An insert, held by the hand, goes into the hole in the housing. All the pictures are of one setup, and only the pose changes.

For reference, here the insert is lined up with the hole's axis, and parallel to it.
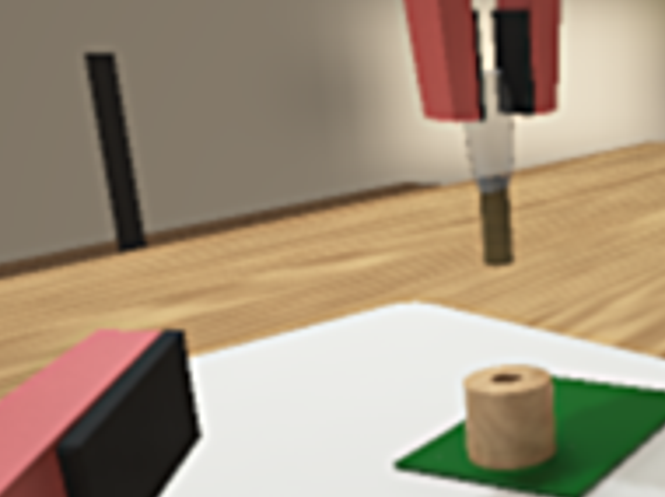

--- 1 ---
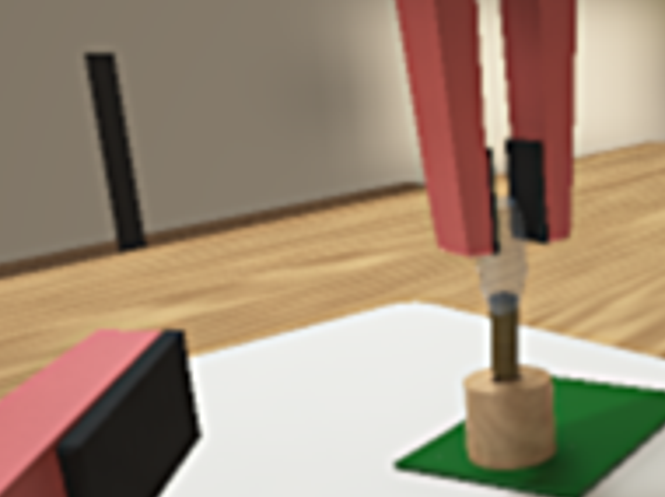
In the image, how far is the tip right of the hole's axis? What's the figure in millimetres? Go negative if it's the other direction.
-0.3

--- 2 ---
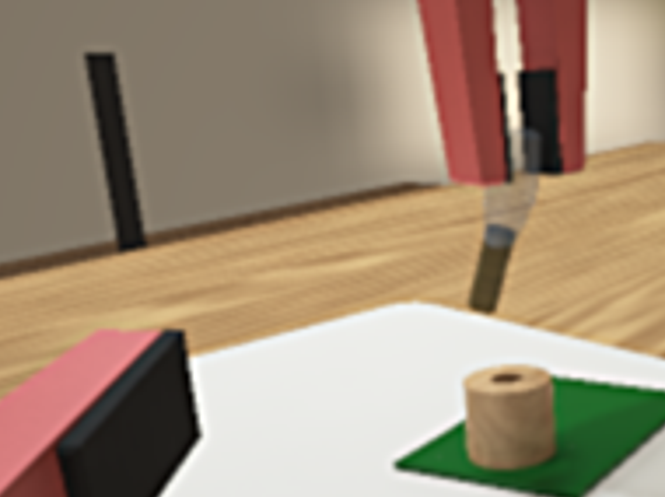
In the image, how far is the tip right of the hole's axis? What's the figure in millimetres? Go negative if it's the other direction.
-5.0

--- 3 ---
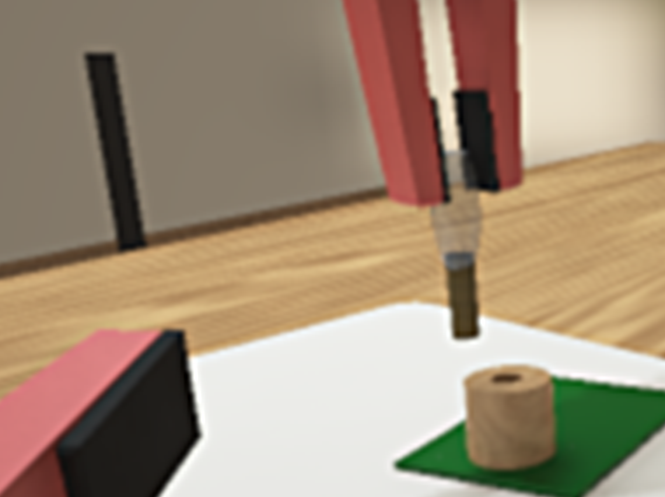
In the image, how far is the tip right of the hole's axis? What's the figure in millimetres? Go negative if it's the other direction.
-9.4

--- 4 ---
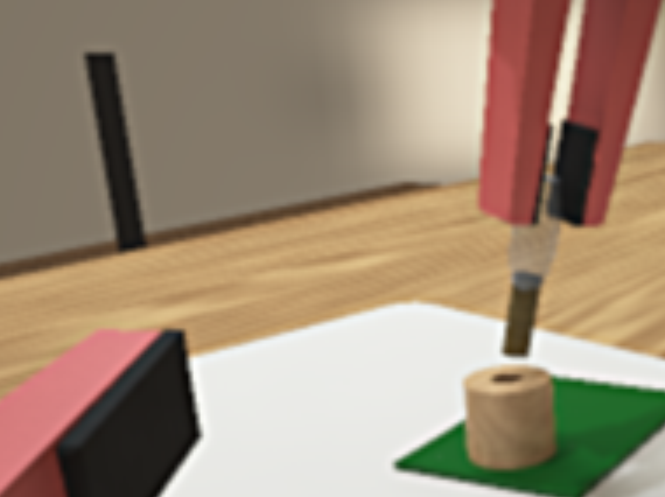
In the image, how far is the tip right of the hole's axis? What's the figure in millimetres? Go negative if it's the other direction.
+2.4
